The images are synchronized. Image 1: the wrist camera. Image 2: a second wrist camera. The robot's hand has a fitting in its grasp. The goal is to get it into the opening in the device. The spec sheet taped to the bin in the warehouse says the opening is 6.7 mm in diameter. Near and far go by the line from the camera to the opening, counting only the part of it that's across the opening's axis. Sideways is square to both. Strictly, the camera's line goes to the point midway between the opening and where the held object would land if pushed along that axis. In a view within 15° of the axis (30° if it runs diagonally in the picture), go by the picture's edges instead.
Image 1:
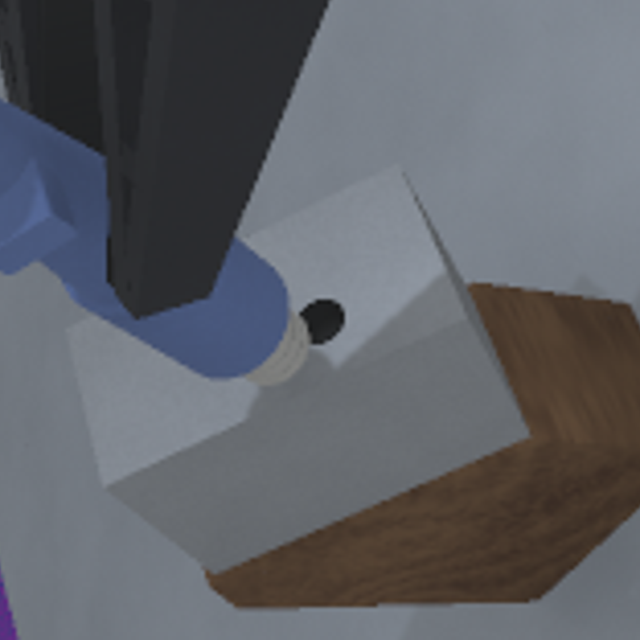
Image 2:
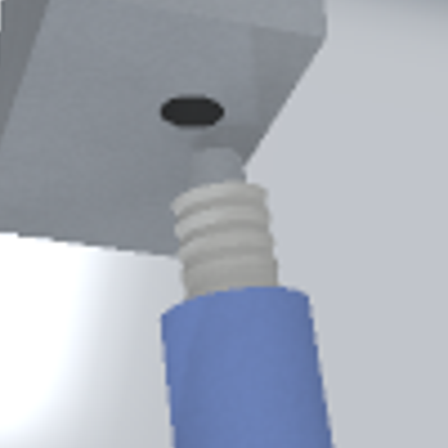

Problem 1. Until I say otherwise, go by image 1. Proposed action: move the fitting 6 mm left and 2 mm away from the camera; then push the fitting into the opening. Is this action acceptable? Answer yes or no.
No. That move goes the wrong way. Swing the fitting's back end 7° right and 8° away from the camera, pivoting on its tip. Shift the fitting 6 mm right and 2 mm away from the camera. Then guide it straight in.
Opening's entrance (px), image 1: (320, 321)
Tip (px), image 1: (287, 356)
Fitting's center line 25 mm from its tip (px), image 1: (195, 292)
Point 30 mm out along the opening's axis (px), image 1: (220, 191)
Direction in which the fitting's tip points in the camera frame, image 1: [0.50, 0.13, 0.86]
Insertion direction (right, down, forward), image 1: [0.48, 0.31, 0.82]
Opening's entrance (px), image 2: (192, 112)
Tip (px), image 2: (214, 156)
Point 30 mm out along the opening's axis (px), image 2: (182, 400)
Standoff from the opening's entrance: 2 mm
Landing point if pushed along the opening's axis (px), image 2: (214, 141)
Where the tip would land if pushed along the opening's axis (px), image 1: (292, 363)
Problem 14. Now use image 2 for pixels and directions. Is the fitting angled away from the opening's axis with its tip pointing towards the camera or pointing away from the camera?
Towards
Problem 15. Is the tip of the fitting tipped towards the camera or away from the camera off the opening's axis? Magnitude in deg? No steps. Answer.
7° towards
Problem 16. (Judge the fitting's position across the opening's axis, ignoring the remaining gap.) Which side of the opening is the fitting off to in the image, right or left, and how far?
Right, 2 mm
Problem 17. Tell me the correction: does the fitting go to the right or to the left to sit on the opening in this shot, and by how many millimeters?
To the left, 2 millimeters
